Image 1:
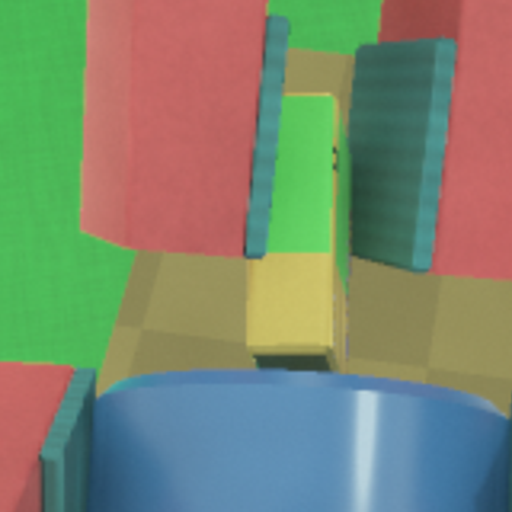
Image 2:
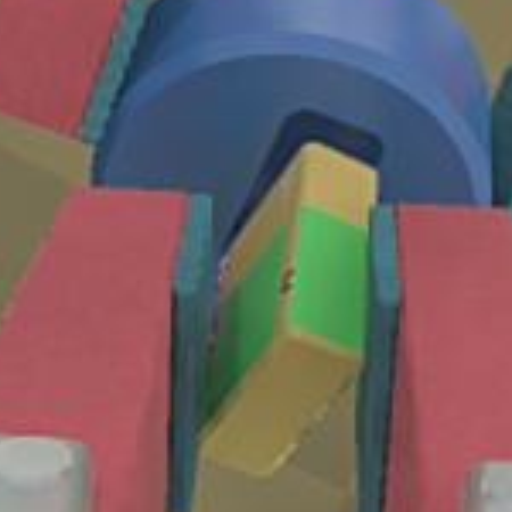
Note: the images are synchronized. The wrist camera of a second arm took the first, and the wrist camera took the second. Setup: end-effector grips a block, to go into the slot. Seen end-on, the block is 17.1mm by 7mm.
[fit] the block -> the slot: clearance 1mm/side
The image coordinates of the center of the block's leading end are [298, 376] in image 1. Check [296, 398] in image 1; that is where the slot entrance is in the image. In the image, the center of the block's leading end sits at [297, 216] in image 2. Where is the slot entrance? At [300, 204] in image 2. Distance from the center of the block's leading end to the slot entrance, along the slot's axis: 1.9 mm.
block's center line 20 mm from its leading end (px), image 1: [304, 153]
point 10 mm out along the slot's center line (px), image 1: [302, 283]
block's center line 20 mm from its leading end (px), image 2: [277, 388]
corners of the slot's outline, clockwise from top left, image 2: [292, 102], [391, 139], [307, 296], [214, 263]
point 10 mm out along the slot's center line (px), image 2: [291, 276]
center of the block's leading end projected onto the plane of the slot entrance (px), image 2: [299, 203]
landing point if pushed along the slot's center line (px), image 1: [297, 398]
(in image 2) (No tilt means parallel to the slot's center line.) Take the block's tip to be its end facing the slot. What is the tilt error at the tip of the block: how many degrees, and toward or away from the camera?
5° toward the camera
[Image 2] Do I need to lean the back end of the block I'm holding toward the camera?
Yes.
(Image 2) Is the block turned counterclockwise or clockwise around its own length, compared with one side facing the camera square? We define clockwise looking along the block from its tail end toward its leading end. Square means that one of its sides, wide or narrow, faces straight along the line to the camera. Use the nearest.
clockwise
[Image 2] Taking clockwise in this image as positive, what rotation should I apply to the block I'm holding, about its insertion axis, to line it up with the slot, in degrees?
-7°
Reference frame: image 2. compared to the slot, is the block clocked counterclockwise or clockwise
clockwise
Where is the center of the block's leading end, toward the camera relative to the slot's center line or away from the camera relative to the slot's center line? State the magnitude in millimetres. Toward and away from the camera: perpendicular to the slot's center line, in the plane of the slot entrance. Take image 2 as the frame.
toward, 0.1 mm
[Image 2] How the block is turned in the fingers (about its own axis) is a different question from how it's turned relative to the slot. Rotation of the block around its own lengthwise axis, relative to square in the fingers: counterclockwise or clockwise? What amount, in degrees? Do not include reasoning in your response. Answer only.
clockwise, 26 degrees
